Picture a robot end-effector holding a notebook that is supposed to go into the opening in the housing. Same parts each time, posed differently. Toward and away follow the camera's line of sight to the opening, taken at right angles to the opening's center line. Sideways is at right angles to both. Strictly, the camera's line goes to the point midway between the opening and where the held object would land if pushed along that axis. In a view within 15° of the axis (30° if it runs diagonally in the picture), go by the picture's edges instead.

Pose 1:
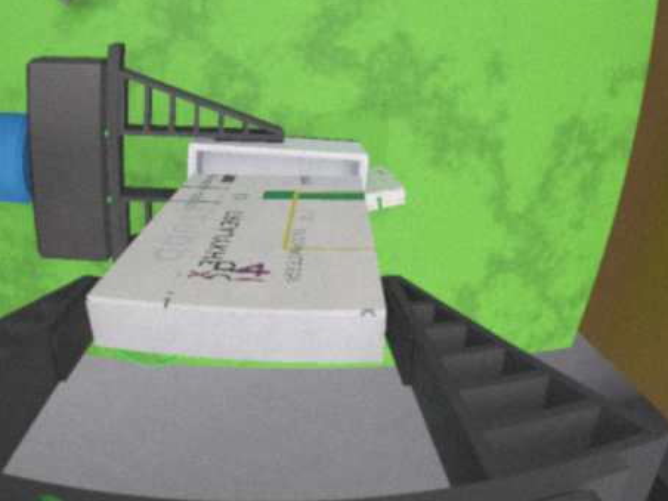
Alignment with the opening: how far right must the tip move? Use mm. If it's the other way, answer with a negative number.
-0.2
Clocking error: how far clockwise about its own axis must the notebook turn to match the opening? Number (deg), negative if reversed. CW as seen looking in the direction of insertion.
4.5
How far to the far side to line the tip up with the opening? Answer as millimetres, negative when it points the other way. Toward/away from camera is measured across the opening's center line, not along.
-0.9
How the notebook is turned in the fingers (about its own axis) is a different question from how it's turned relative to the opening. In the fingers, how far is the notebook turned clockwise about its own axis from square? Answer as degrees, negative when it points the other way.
0.0

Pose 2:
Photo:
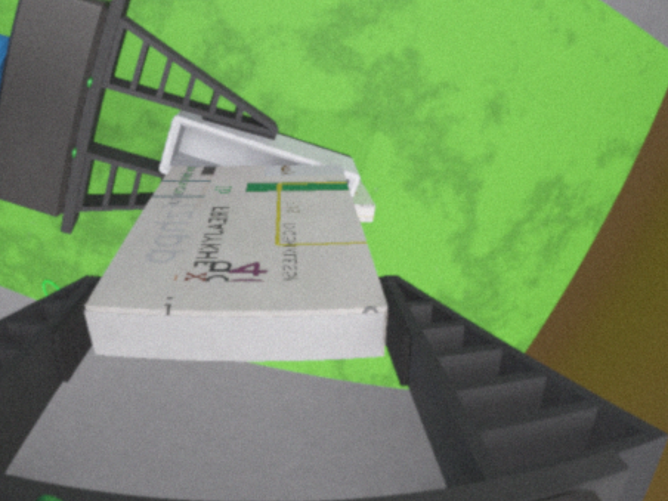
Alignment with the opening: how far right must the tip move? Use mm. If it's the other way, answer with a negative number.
0.6
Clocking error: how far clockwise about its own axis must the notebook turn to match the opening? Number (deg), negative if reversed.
19.5
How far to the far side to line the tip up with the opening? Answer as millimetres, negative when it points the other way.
-3.5
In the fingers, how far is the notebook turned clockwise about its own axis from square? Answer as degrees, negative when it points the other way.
0.0

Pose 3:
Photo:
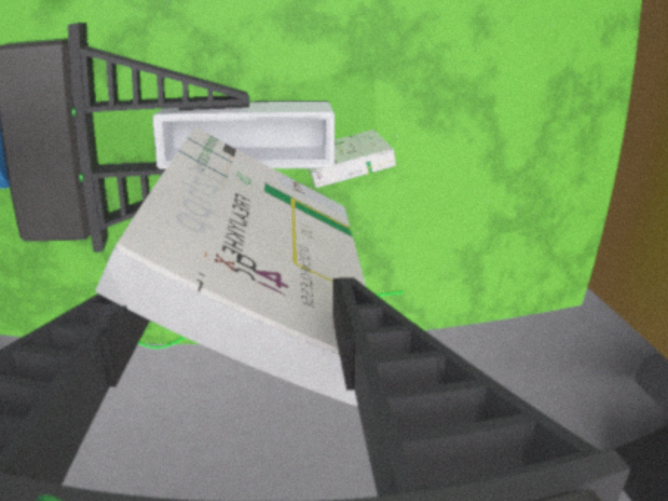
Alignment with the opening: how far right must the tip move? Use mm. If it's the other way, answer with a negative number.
-12.7
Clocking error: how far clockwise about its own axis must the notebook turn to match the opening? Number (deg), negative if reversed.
-30.6
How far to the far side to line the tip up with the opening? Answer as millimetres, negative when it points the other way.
-10.2
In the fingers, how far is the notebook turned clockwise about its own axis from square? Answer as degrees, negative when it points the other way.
30.6

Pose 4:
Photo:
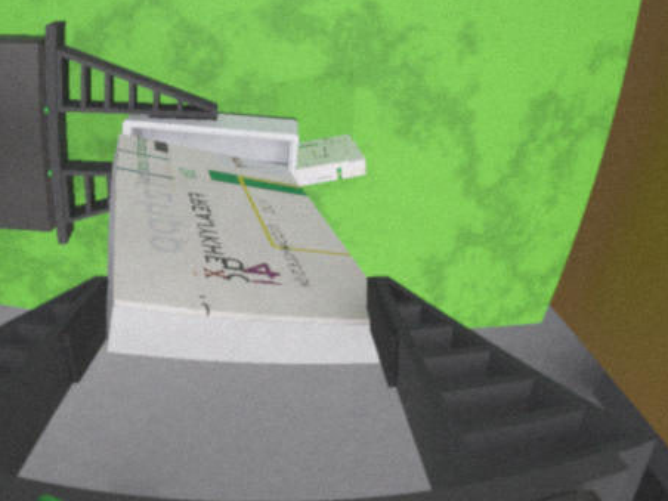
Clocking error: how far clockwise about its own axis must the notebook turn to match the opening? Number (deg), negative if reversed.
-12.5
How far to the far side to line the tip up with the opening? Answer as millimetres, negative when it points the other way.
4.8
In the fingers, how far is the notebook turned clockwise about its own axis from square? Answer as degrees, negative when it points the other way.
18.6

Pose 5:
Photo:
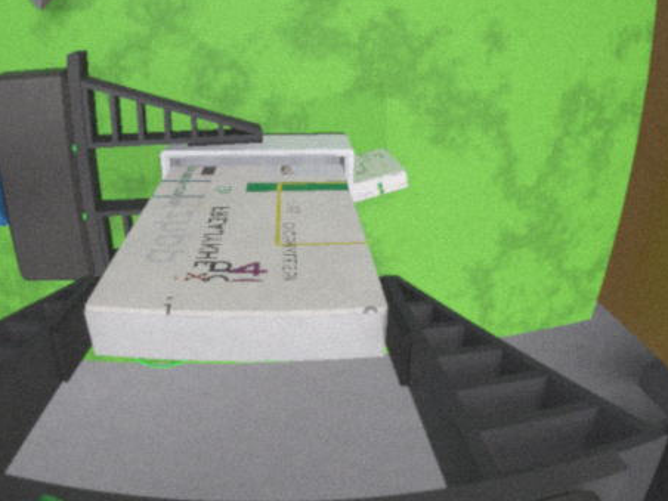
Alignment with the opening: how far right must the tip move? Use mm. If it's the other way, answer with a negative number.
0.0
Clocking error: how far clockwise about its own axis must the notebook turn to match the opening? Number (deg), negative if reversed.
0.0
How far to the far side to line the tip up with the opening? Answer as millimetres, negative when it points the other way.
0.0
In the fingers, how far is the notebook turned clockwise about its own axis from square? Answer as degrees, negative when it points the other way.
0.0

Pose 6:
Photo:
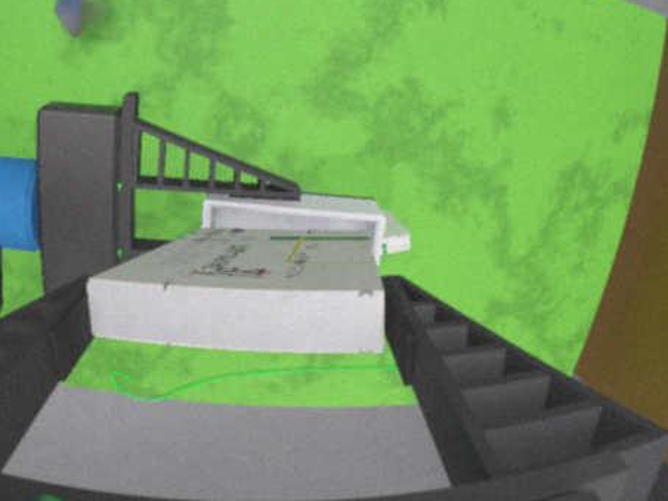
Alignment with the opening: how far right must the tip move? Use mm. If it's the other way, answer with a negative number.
4.1
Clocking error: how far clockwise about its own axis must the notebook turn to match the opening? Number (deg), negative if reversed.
6.6
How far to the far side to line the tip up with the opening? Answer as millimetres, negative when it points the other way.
-0.6
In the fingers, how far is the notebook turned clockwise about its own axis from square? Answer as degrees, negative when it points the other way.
0.7

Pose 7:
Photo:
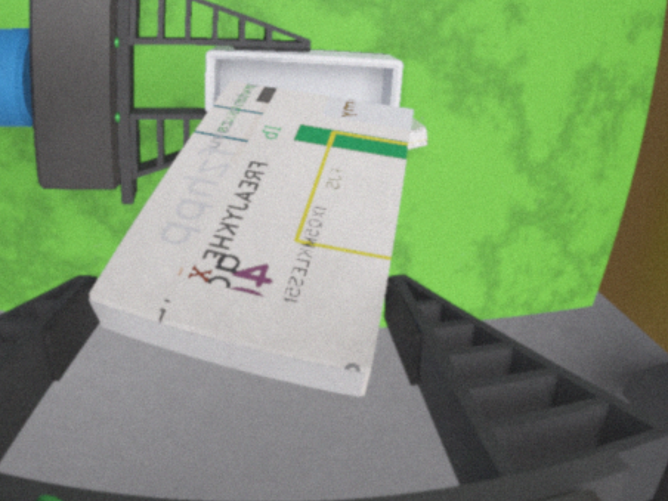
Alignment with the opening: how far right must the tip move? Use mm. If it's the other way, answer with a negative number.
-5.6
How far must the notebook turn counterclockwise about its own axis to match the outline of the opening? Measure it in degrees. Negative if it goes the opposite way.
0.6
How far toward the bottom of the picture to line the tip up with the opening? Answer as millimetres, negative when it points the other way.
-6.7
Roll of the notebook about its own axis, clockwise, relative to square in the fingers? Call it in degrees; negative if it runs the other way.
0.7

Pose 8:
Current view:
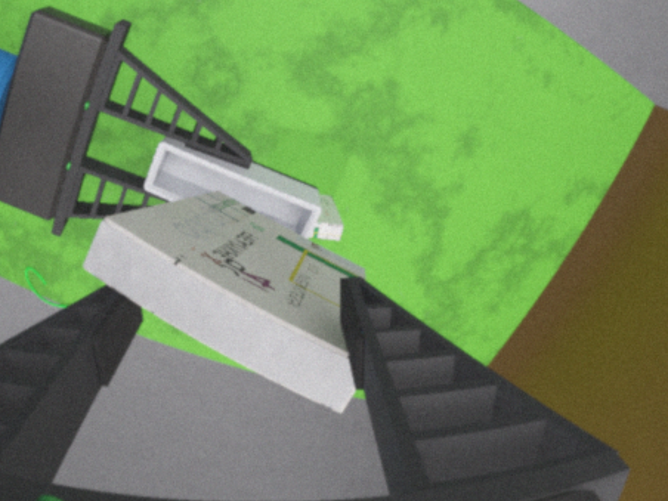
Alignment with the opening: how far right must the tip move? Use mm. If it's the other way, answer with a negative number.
-27.3
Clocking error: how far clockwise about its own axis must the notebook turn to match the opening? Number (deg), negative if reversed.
-2.8
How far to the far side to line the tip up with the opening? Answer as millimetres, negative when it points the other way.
-7.4
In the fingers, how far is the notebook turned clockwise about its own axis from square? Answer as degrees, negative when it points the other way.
28.4
